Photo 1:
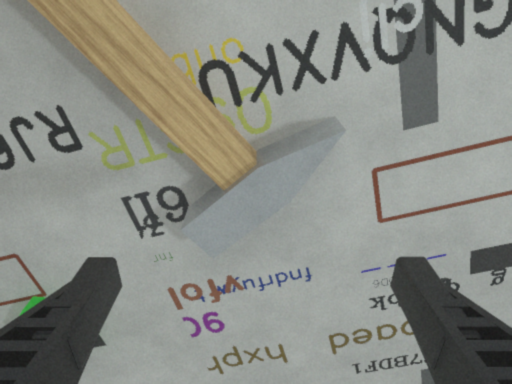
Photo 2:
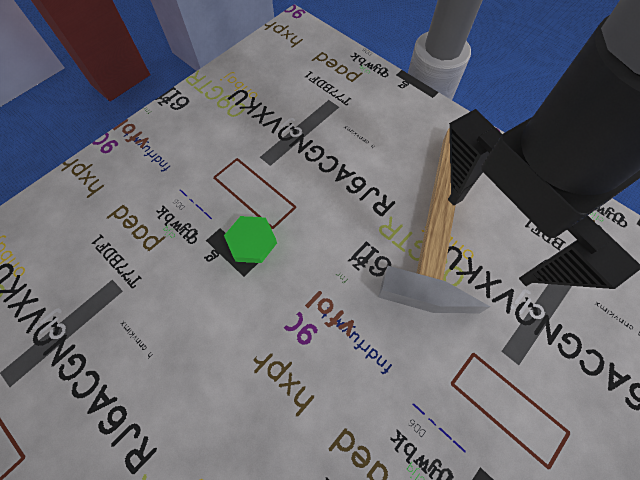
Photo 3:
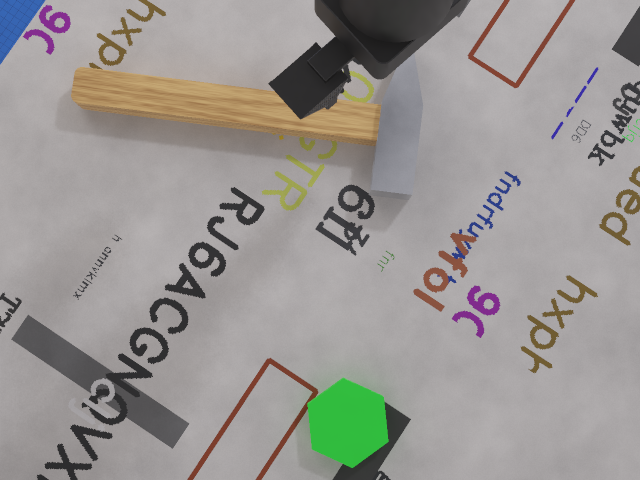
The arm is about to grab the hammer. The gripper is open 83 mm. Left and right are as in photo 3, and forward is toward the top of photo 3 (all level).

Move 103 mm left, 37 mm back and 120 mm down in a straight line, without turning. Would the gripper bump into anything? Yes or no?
Yes
